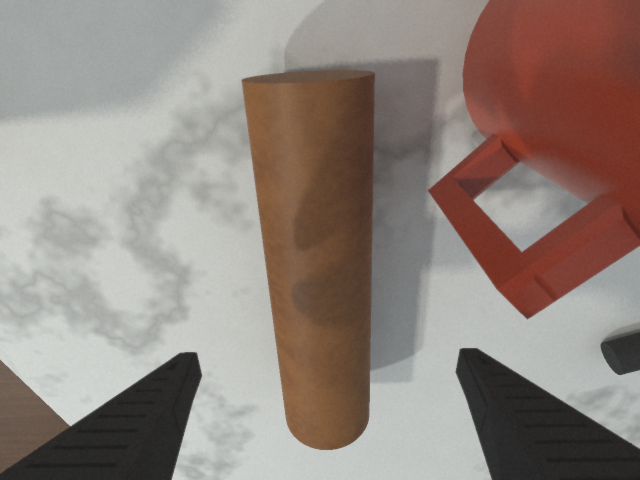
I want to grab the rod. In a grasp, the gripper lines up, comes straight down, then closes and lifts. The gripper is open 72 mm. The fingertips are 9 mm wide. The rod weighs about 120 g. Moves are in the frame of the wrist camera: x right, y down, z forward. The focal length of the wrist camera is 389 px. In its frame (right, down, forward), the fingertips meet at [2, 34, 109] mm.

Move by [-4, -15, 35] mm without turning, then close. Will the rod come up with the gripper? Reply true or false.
false
